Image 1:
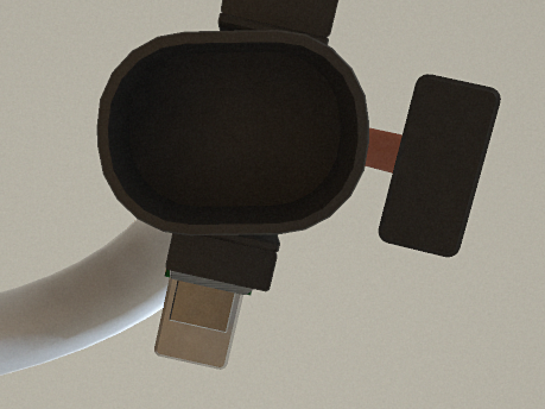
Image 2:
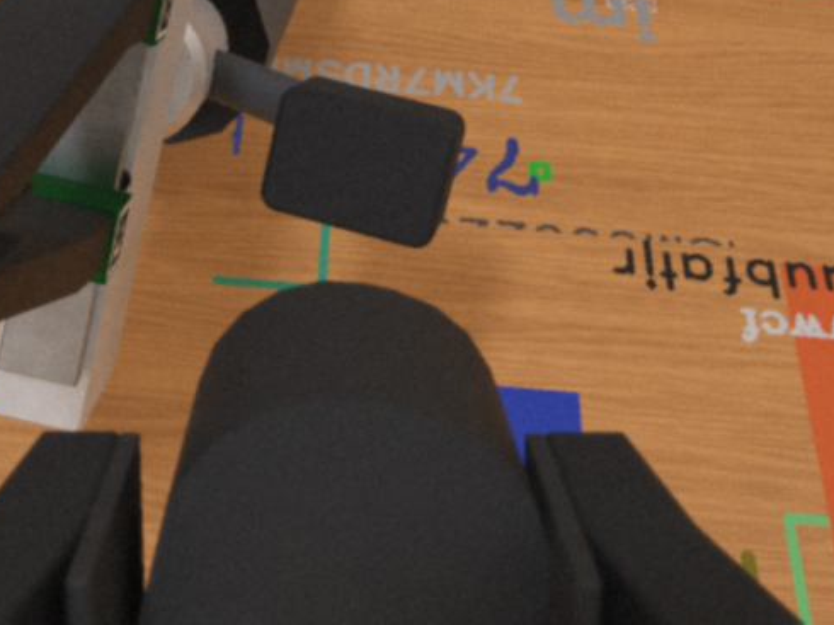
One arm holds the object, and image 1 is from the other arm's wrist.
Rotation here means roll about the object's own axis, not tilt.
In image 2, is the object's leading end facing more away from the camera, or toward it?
Away
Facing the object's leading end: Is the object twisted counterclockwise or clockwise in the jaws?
Counterclockwise
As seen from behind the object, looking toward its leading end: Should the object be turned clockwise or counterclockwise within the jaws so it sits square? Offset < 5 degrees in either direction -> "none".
Counterclockwise
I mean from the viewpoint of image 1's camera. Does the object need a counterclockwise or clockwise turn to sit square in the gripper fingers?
Clockwise
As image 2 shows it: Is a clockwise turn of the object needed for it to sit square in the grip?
No
